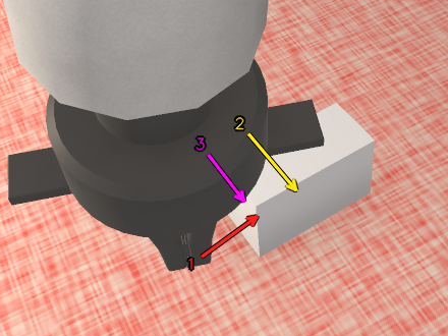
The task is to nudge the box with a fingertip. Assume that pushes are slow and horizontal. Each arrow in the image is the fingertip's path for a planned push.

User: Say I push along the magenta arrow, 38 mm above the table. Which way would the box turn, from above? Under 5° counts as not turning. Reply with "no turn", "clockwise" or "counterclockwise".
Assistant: counterclockwise
